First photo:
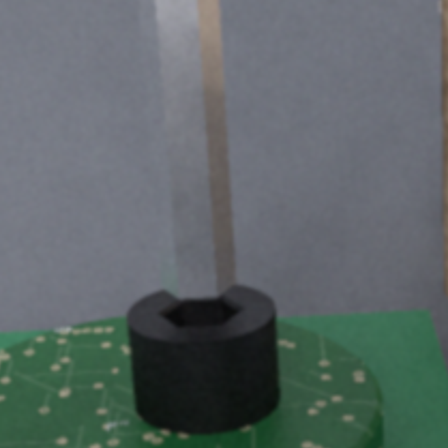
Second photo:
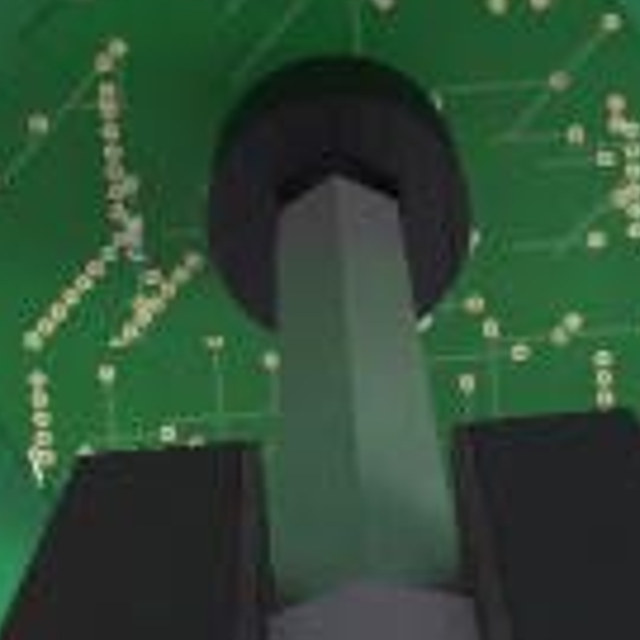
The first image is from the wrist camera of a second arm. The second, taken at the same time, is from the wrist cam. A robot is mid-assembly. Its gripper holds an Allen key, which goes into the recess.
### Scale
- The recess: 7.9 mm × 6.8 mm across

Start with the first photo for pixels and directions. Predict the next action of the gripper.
It's lined up and straight, so slide it straight in.
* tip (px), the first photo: (199, 289)
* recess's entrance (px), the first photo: (201, 311)
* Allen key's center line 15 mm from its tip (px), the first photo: (188, 142)
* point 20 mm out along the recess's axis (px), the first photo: (186, 115)
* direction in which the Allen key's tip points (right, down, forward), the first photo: [0.06, 0.93, 0.37]
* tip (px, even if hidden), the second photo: (340, 236)
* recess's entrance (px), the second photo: (339, 223)
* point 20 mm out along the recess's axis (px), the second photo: (349, 356)
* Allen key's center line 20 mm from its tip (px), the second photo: (351, 375)
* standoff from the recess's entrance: 2.3 mm
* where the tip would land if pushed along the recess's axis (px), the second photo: (339, 223)
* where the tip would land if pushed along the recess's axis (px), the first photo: (201, 311)
